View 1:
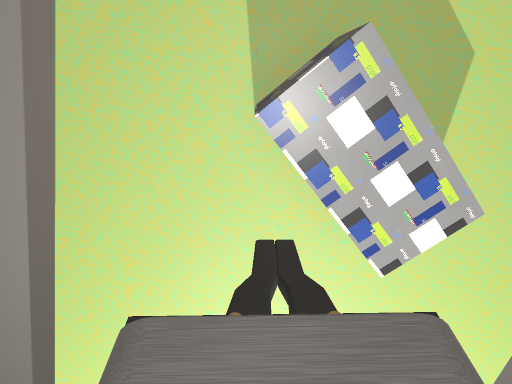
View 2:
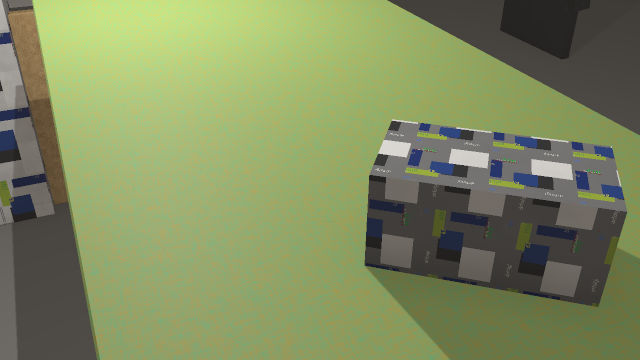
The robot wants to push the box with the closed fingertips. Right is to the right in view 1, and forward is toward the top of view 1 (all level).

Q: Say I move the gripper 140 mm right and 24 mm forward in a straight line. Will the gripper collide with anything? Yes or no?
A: No
